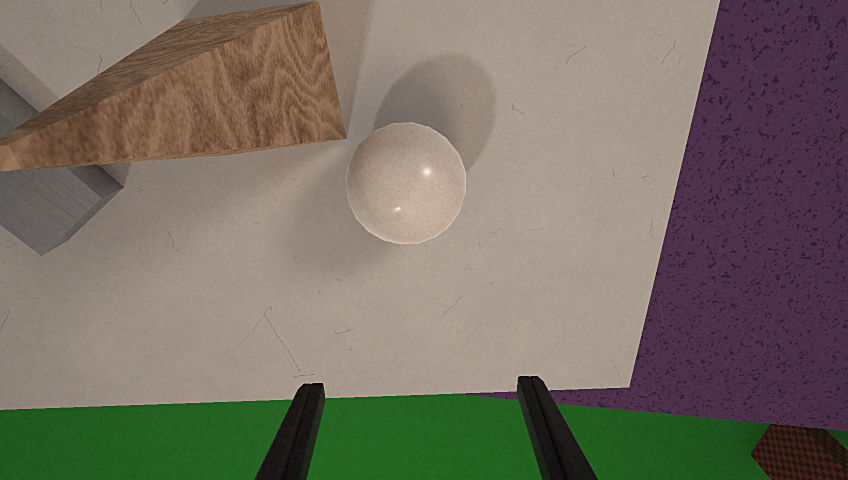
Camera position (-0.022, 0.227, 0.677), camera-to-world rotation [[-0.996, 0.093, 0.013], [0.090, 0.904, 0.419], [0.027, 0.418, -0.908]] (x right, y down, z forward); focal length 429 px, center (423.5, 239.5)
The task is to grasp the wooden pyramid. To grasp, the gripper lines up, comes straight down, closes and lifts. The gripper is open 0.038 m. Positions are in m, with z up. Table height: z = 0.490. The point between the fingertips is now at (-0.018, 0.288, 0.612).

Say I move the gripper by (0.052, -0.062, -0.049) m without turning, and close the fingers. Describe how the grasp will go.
It's held firmly, and lifts cleanly.

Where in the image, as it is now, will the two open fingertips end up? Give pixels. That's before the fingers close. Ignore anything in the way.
(98, 65) and (256, 62)

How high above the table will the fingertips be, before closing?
0.074 m
